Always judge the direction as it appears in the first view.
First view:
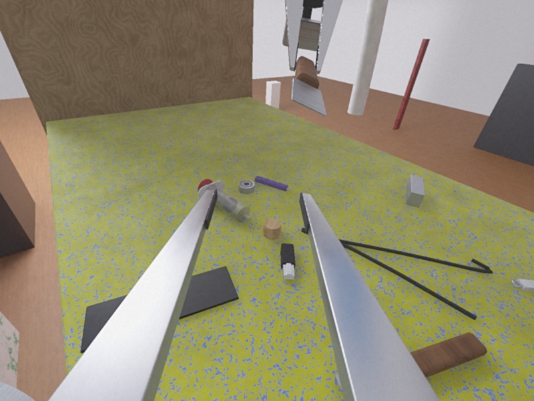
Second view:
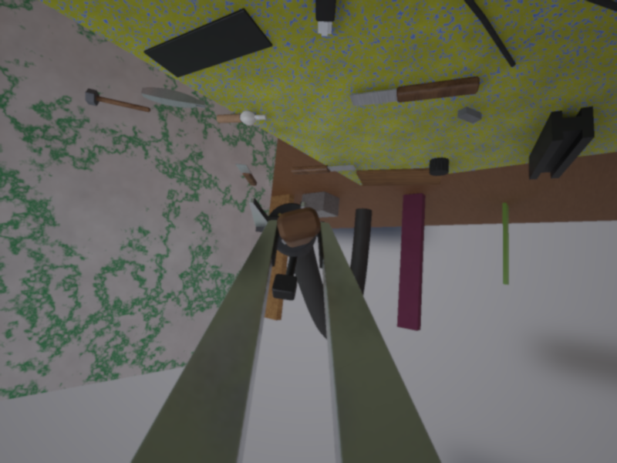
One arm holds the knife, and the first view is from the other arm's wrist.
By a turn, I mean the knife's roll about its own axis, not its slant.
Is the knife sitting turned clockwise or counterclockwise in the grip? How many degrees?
Clockwise, 18 degrees
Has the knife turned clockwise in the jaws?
Yes
